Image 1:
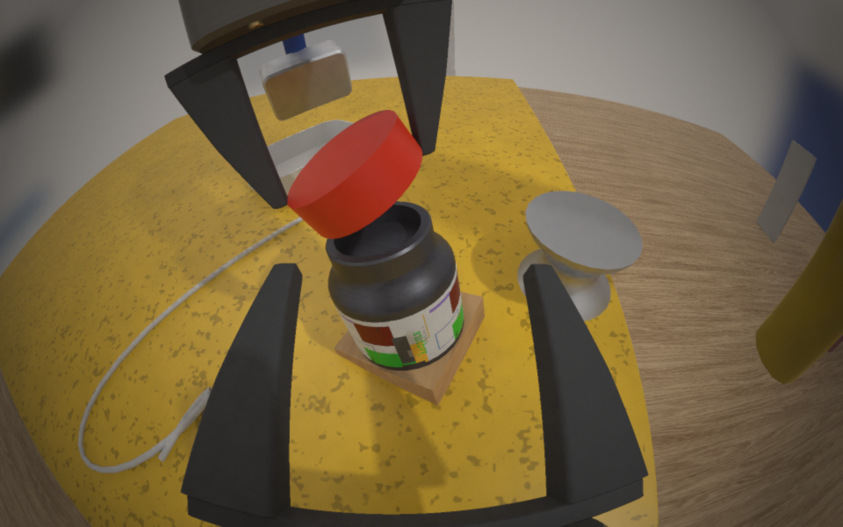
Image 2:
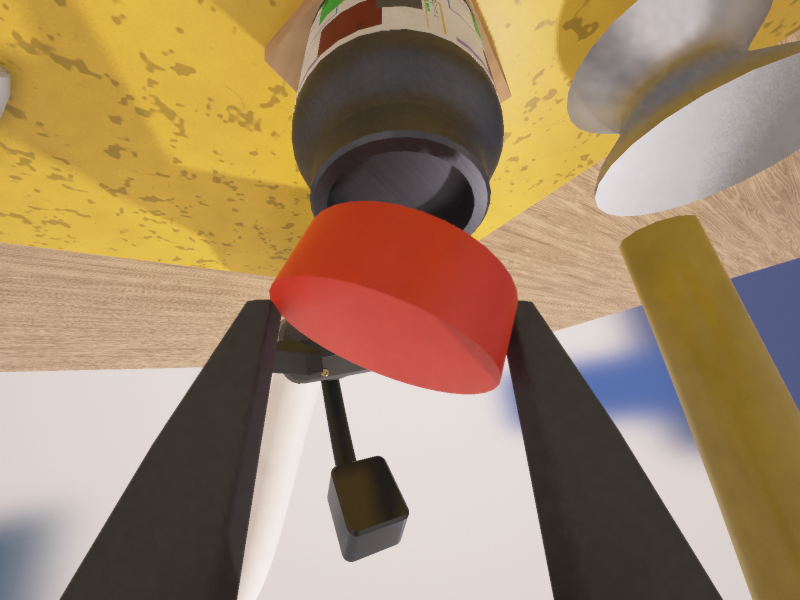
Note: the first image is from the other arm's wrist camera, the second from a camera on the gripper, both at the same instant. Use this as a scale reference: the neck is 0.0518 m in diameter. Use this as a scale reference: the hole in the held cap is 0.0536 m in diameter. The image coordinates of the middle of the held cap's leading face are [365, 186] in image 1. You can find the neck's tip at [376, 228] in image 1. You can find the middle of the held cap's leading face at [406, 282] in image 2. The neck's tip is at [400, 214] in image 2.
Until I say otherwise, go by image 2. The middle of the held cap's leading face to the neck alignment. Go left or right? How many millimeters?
left, 0.8 mm
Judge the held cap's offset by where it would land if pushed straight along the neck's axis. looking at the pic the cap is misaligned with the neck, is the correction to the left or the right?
to the left
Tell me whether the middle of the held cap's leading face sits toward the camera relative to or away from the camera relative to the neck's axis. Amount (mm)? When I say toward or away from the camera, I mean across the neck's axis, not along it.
away, 1.8 mm
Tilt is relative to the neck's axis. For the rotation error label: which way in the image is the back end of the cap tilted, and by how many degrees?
Left, 22°
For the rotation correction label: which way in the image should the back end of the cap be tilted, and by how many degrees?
Right, 22°
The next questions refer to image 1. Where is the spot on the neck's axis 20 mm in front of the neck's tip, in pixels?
[364, 190]
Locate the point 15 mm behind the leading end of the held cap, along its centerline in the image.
[343, 161]
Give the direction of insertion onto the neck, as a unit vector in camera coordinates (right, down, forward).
[0.19, 0.76, 0.62]
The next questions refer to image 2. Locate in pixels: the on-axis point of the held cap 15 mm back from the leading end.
[386, 332]
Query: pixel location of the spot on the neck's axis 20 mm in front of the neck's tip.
[403, 272]
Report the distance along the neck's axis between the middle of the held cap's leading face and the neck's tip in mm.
22.3 mm
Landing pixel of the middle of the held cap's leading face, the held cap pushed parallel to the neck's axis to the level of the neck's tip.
[403, 218]
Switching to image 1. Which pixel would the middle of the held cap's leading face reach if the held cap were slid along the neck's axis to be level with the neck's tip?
[379, 229]
